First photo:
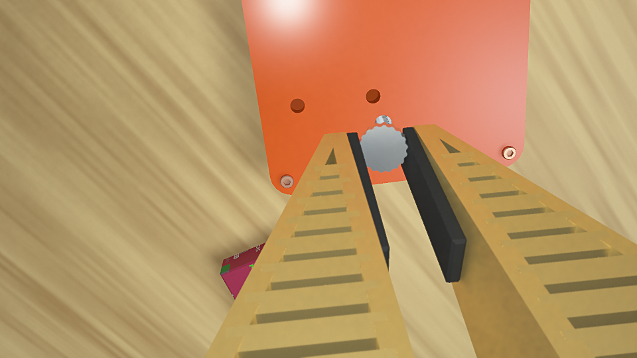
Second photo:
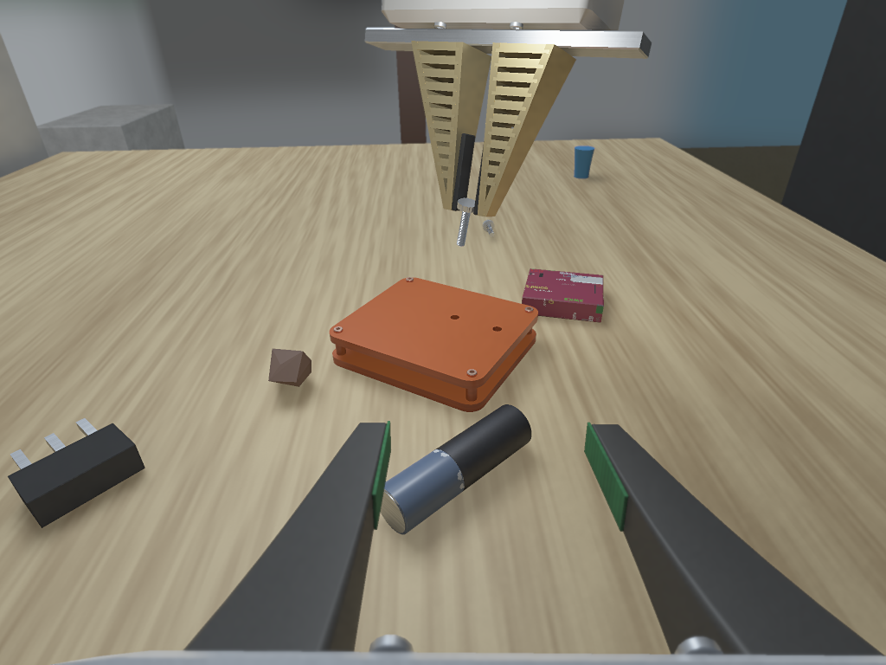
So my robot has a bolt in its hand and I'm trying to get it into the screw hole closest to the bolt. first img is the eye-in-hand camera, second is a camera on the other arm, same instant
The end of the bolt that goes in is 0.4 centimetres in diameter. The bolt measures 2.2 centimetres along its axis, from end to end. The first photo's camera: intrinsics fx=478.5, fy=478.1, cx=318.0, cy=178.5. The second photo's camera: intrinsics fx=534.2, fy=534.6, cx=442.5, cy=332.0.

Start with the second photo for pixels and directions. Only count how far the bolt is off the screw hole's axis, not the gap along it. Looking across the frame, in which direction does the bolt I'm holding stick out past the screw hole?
To the right.
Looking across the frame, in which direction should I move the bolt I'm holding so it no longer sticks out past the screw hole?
To the left.
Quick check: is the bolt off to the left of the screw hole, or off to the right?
It's off to the right.
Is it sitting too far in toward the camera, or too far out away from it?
Too far in toward the camera
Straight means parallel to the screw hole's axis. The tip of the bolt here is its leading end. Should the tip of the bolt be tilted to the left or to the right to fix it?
The tip should be tilted to the right.
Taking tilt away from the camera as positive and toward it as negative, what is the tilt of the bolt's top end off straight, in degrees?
-7°
